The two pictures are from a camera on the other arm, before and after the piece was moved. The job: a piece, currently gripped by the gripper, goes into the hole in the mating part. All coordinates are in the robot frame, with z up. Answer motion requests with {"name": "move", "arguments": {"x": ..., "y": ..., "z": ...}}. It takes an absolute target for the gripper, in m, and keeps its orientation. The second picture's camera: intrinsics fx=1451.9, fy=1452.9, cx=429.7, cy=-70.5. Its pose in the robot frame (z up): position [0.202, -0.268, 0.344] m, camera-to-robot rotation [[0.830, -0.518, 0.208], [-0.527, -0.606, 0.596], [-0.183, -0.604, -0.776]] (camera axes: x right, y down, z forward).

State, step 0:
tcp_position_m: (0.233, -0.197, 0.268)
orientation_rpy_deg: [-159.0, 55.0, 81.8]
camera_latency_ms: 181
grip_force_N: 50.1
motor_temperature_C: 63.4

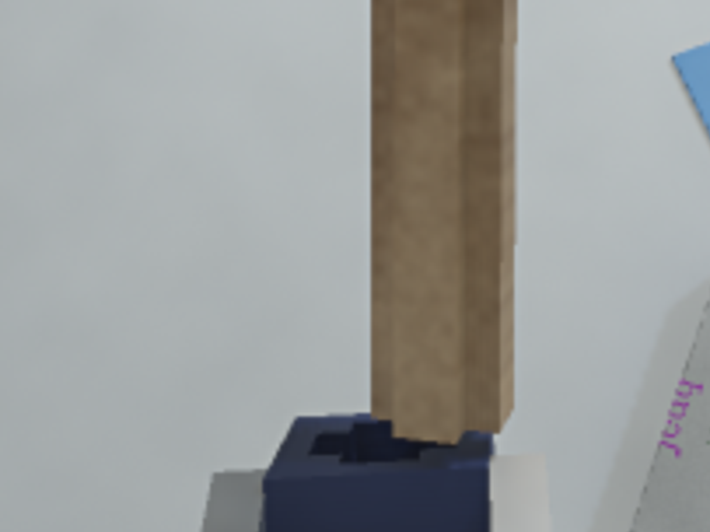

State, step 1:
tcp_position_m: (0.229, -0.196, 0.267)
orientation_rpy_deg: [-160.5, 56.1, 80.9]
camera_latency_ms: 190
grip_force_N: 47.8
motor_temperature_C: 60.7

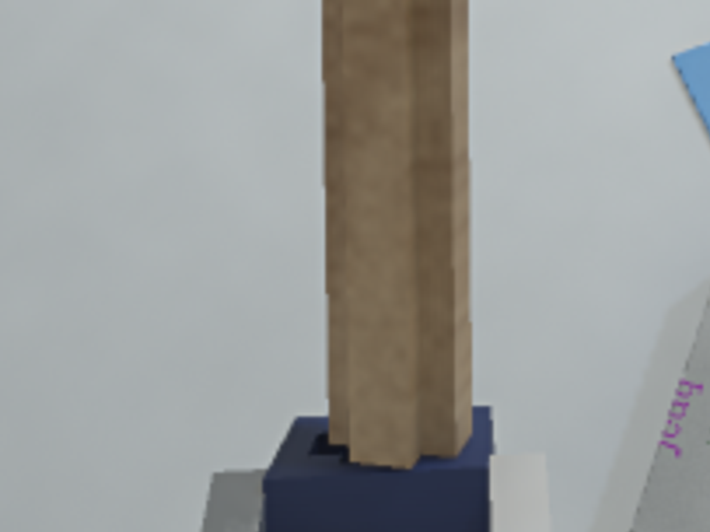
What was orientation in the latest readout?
[-160.5, 56.1, 80.9]

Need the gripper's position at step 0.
(0.233, -0.197, 0.268)
